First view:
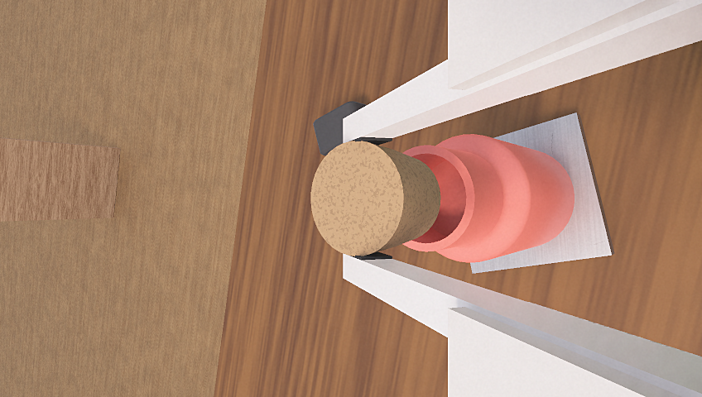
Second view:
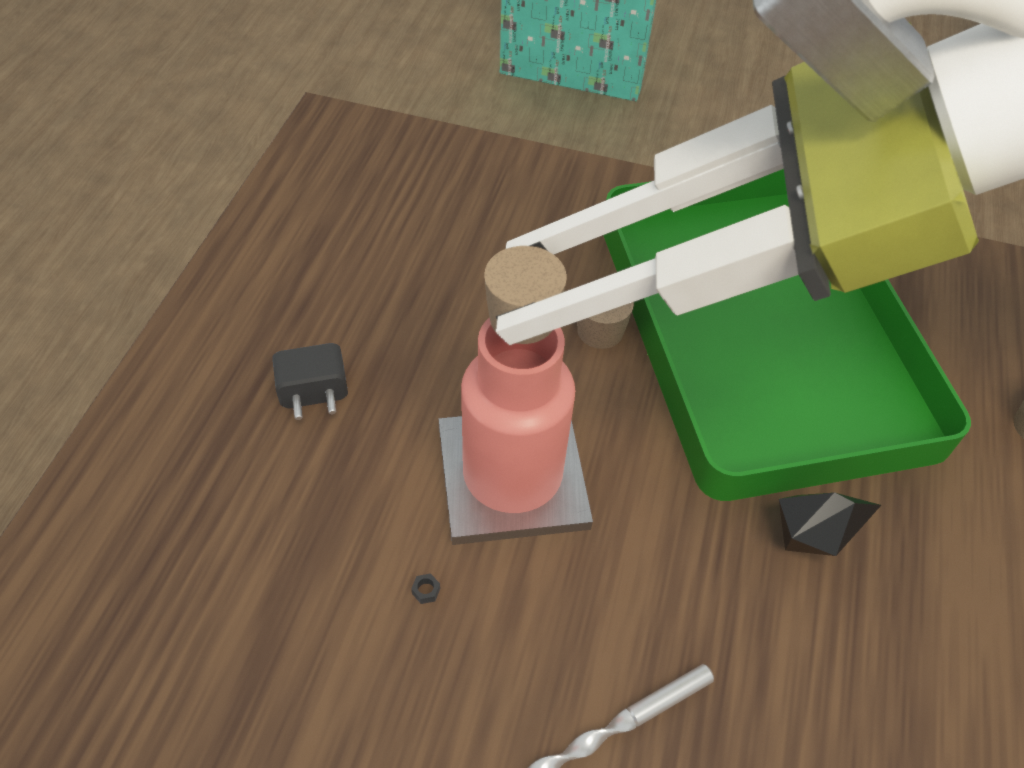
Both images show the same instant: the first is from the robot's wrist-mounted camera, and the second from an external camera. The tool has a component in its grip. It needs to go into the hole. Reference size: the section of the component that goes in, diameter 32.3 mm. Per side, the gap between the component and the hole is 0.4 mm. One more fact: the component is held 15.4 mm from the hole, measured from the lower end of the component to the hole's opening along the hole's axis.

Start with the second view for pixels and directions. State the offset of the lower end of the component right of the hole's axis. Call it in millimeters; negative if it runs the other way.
0
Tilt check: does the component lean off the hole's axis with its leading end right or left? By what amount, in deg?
right, 0.1 deg
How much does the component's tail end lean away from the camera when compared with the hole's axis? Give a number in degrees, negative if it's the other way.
0.0
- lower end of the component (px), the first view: (402, 198)
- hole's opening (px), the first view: (423, 198)
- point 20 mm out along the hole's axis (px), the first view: (395, 198)
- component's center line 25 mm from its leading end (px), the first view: (359, 198)
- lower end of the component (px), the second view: (522, 318)
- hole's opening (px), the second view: (521, 340)
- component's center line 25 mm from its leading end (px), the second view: (525, 279)
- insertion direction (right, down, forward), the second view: [-0.03, 0.59, 0.81]
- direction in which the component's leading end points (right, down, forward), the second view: [-0.03, 0.59, 0.81]
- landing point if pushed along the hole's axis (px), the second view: (521, 340)
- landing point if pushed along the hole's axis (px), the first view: (423, 198)
